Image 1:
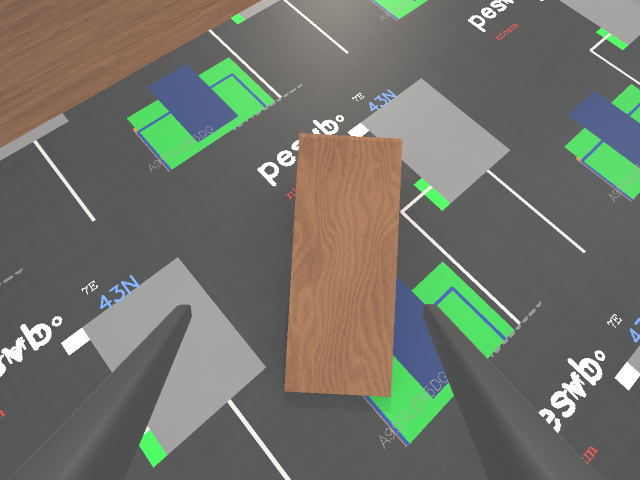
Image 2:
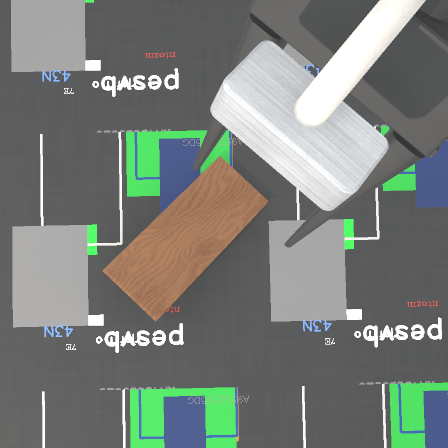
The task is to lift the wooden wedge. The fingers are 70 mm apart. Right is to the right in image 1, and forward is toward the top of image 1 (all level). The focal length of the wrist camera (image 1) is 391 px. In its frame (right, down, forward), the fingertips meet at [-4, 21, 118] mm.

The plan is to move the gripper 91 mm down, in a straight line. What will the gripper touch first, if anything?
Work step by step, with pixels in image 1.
Path of the gripper's tip: [308, 310] to [308, 346]
Height above the table: 81 mm to -10 mm
After 68 mm, a finger hits the wooden wedge at [387, 344].
Answer: The wooden wedge

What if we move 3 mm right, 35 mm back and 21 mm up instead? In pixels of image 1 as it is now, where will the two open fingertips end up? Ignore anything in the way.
[157, 451] and [475, 447]

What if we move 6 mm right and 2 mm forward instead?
[210, 306] and [440, 305]

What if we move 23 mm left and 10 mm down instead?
[128, 317] and [345, 316]

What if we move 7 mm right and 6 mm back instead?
[212, 330] and [448, 329]

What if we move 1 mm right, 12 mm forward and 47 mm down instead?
[227, 305] and [391, 305]

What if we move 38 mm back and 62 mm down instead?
[221, 434] and [391, 432]

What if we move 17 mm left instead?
[134, 310] and [367, 310]
